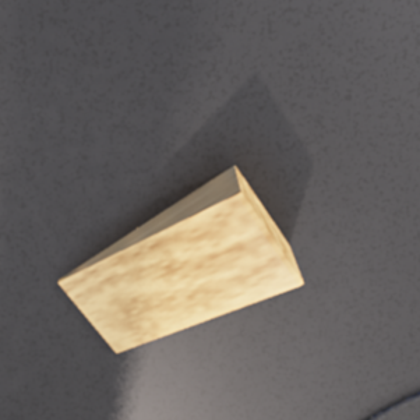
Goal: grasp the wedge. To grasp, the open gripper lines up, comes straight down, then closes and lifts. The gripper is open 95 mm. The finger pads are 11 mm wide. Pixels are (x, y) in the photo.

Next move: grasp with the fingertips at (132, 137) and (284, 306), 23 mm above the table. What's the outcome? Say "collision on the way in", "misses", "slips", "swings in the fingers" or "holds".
holds
